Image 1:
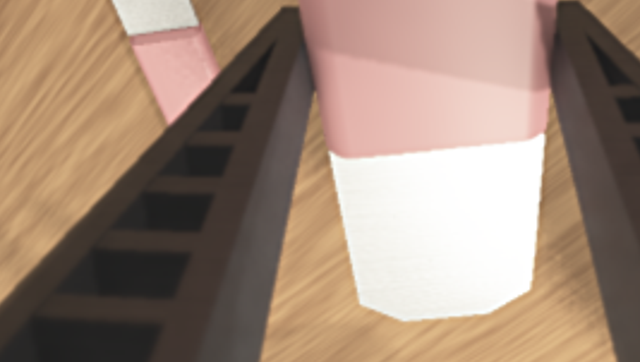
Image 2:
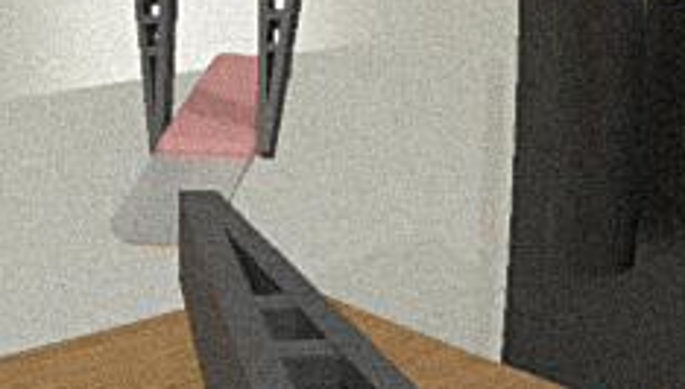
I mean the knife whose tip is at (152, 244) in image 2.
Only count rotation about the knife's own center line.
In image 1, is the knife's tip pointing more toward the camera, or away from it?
away
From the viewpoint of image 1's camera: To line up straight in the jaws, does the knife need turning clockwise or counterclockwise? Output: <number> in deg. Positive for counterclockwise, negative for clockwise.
-4
